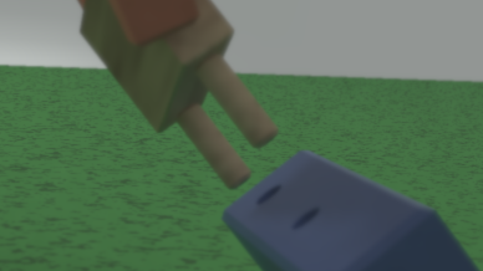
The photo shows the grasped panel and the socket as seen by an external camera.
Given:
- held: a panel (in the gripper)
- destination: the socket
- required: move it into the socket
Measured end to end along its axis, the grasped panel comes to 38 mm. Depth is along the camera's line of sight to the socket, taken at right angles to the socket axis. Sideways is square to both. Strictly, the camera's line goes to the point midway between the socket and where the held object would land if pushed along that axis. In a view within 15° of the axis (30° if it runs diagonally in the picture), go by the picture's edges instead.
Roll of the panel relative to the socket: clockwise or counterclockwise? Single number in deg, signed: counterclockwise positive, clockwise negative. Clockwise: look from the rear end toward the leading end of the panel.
11

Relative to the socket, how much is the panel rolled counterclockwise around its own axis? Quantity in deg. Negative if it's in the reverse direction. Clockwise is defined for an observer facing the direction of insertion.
11

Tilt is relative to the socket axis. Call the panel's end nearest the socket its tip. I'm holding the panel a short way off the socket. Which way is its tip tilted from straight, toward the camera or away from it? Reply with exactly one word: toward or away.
toward

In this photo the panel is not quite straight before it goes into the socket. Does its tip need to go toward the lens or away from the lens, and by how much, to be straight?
Away from the lens, 19°

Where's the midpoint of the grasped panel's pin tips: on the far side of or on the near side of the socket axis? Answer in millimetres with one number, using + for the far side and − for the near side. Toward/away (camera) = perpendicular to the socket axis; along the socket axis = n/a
0

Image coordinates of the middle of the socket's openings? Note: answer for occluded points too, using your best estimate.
[286, 205]

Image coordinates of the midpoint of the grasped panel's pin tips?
[254, 163]

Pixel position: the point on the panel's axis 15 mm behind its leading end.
[197, 89]

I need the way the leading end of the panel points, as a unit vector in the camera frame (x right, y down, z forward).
[0.62, 0.78, -0.05]

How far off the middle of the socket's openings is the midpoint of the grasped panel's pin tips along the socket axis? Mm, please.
9 mm

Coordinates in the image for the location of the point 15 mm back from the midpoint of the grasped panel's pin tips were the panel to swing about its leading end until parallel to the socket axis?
[197, 88]

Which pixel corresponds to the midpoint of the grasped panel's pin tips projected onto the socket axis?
[253, 163]

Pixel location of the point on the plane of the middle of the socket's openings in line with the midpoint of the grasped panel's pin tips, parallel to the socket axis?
[286, 205]
